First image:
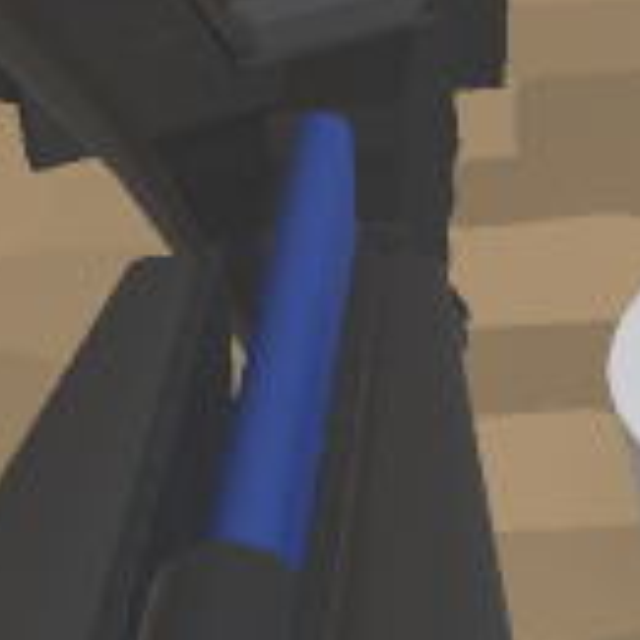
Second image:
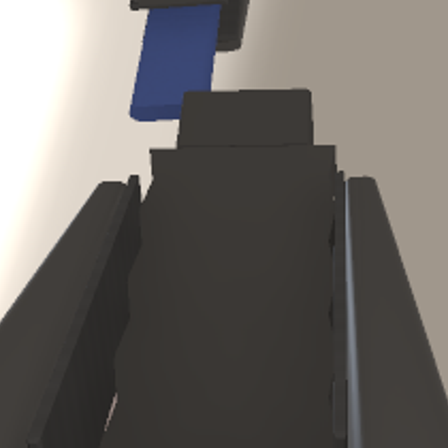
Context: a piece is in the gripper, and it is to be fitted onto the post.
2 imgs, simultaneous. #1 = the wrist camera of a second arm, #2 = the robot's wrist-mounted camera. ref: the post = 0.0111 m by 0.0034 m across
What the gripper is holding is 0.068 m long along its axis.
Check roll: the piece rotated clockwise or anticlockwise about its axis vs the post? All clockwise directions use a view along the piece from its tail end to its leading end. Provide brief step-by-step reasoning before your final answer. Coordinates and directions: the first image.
Across its leading end, its midline runs from [268, 350] to [419, 340]
Matched to the post, that would run from [267, 345] to [419, 345]
So it's rolled about 4° clockwise
=> Clockwise
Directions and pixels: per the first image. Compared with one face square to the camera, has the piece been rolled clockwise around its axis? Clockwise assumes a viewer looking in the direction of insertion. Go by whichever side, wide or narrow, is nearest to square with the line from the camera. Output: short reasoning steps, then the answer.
Across its leading end, its midline runs from [268, 350] to [419, 340]
Square to the camera, that would run from [268, 335] to [419, 355]
So it's rolled about 14° clockwise
=> Yes
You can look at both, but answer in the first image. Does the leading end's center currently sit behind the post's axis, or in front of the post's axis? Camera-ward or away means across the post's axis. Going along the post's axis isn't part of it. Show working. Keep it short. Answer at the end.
The first image: leading end at [343, 345], post at [326, 191]
The second image: leading end at [250, 110], post at [168, 112]
Let g be the gap along the axis, d the offset away from the first image's camera, and s the offset to the right in the first image
s ≈ 2.7 mm
In the first image it looks -9.4 mm out along the axis: 0.52 g - 0.86 d + 0.02 s = -9.4
In the second image it looks -1.7 mm out along the axis: 0.79 g - 0.29 d + 0.54 s = -1.7
Solving: g = 0.0 mm, d = 11.0 mm
=> Behind
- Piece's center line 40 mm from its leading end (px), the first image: [388, 58]
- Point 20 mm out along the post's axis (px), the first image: [354, 45]
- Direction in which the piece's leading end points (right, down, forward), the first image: [0.02, 0.39, -0.92]
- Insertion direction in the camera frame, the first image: [0.02, 0.39, -0.92]
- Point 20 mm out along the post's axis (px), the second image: [148, 240]
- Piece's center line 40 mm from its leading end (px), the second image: [227, 403]
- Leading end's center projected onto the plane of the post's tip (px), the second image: [250, 110]
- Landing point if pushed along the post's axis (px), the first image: [343, 346]
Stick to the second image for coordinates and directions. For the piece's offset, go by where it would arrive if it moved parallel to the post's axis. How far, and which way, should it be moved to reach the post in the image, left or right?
11.1 mm left
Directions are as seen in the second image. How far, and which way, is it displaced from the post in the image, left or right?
11.1 mm right
